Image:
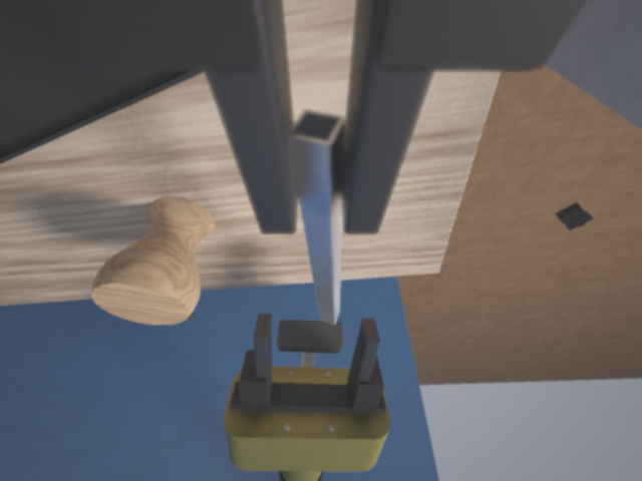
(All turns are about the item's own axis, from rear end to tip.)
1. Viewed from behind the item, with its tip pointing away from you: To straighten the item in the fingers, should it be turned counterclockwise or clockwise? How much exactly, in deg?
21° counterclockwise

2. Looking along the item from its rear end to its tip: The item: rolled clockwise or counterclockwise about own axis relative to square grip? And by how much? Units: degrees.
21° clockwise

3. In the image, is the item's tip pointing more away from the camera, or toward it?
away
